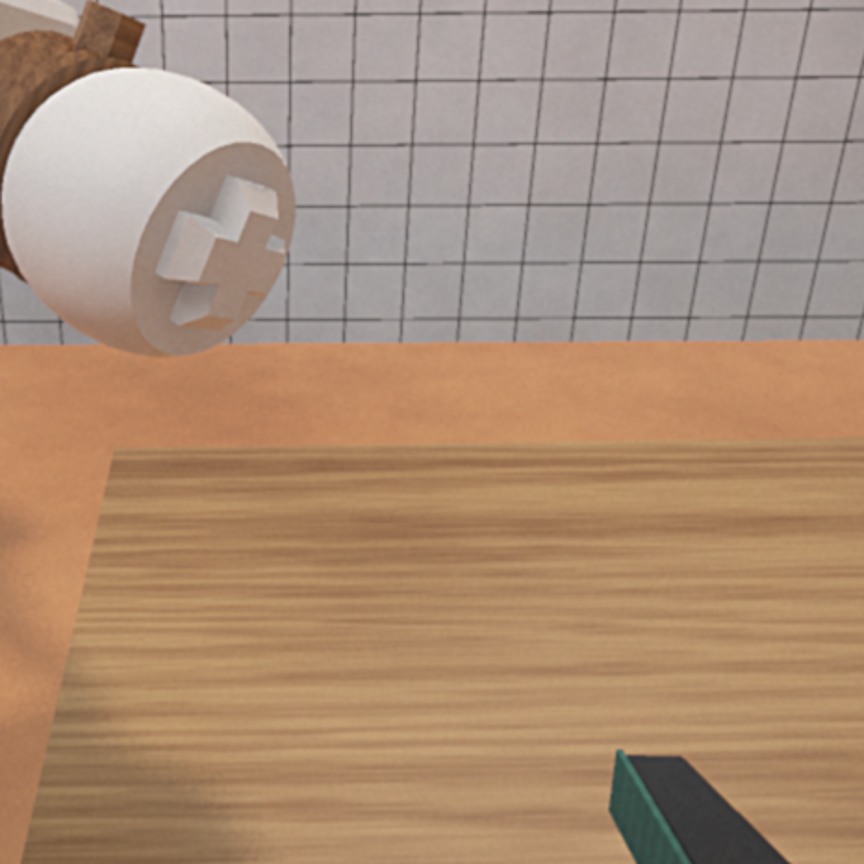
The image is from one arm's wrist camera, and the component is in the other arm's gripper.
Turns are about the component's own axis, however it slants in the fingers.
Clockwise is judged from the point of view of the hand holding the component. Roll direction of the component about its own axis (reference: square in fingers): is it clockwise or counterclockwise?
counterclockwise
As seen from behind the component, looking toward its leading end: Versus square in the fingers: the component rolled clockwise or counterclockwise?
counterclockwise
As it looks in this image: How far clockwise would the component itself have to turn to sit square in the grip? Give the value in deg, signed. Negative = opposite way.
-4.6
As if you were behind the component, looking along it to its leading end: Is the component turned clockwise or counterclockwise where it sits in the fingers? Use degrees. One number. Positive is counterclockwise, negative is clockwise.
4.6
